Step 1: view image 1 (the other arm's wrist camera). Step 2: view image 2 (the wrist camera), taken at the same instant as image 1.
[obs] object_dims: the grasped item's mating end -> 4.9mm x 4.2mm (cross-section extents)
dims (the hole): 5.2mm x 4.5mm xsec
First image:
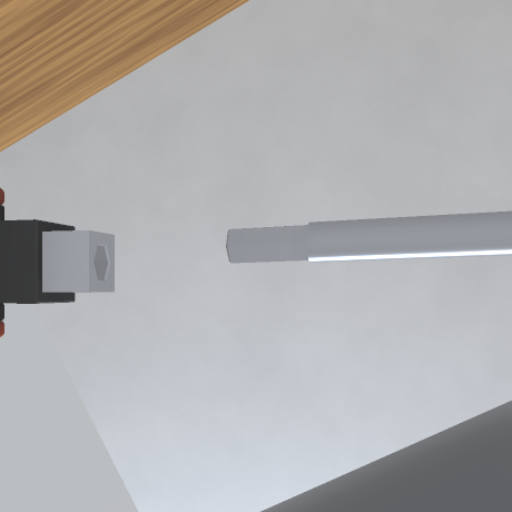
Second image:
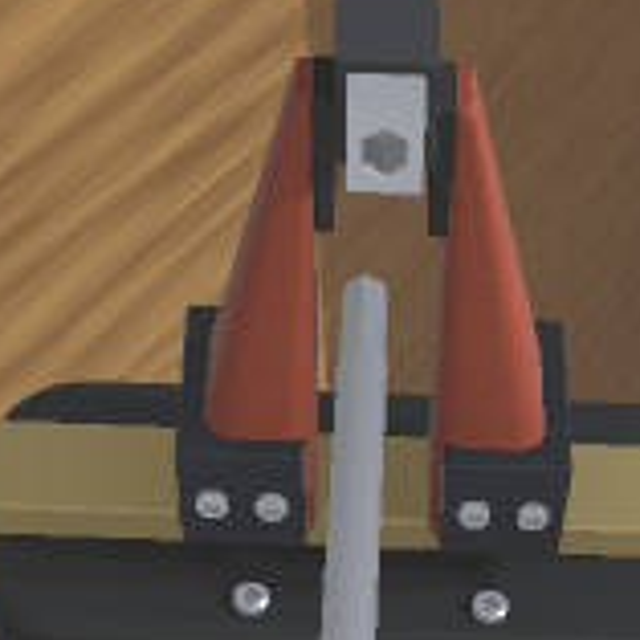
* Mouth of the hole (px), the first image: (102, 262)
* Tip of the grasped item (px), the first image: (230, 246)
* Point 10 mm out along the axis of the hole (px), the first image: (171, 261)
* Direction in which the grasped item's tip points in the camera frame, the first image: [-0.93, 0.02, 0.37]
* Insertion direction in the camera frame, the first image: [-0.94, 0.00, 0.33]
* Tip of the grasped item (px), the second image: (365, 292)
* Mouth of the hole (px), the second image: (384, 153)
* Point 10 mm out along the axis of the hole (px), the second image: (384, 213)
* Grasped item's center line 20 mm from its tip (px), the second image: (358, 435)
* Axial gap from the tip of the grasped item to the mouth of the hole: 19 mm
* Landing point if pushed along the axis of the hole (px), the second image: (367, 178)
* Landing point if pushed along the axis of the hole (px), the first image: (93, 248)
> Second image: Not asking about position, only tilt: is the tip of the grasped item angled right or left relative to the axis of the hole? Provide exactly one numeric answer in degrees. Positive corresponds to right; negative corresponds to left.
1
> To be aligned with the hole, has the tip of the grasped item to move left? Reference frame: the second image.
No
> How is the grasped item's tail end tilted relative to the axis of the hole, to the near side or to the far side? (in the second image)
Far side
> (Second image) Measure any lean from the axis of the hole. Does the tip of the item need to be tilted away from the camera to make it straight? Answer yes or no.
yes
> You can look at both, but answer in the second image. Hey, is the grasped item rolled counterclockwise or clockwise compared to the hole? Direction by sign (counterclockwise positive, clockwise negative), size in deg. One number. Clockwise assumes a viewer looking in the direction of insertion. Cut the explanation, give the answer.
5
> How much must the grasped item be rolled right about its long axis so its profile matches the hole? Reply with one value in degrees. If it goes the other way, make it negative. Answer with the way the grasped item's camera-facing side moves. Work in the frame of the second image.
5
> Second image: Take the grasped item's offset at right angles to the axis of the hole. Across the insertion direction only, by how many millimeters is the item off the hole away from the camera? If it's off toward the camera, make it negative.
+3 mm
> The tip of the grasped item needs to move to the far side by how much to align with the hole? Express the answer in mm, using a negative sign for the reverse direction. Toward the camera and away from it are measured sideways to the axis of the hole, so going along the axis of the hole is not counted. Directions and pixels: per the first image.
3
